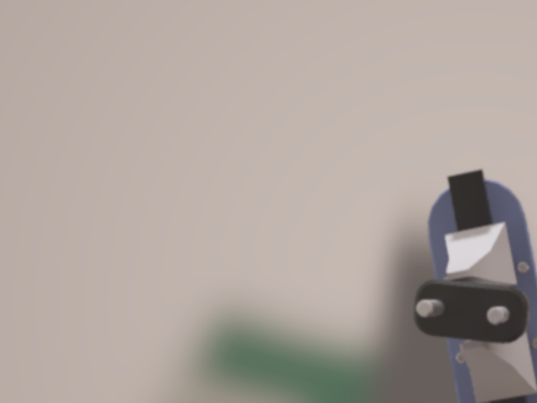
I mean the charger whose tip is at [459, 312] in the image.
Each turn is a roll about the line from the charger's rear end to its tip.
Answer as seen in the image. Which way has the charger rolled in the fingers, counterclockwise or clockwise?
Clockwise
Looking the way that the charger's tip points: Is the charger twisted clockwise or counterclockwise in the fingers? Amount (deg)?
Counterclockwise, 17°
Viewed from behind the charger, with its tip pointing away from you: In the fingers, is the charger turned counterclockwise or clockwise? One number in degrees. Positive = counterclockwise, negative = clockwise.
17
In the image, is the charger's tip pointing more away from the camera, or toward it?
Toward
